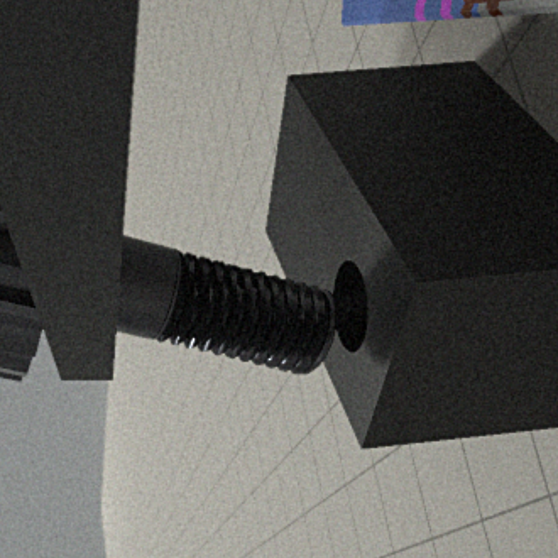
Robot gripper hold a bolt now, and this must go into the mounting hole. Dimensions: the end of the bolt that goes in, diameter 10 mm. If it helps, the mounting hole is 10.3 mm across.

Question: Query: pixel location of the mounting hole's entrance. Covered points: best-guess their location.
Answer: (349, 306)

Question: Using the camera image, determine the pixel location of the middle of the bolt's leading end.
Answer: (314, 332)

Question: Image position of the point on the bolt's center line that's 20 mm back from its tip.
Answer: (144, 290)

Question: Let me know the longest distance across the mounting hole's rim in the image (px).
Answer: 92

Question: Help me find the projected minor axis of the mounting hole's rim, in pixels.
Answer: 35

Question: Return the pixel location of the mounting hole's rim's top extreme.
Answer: (346, 260)

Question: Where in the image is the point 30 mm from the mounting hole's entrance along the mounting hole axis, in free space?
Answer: (82, 332)

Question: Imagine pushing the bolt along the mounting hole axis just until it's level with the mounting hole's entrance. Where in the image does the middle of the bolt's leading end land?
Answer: (355, 328)

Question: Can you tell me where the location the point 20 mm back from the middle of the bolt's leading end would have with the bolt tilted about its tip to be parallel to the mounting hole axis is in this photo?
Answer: (135, 350)

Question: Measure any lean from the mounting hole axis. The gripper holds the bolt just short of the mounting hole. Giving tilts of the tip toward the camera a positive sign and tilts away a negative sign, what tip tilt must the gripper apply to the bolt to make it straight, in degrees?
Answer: +9°

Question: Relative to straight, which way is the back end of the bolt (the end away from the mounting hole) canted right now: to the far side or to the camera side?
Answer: Camera side

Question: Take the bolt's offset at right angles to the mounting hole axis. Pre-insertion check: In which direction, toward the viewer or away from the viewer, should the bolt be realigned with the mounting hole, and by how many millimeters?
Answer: Away from the viewer, 1.2 mm

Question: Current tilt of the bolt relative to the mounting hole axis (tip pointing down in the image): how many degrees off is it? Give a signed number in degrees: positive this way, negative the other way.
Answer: 18

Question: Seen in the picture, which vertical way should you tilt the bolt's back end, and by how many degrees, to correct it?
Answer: Down, 18°
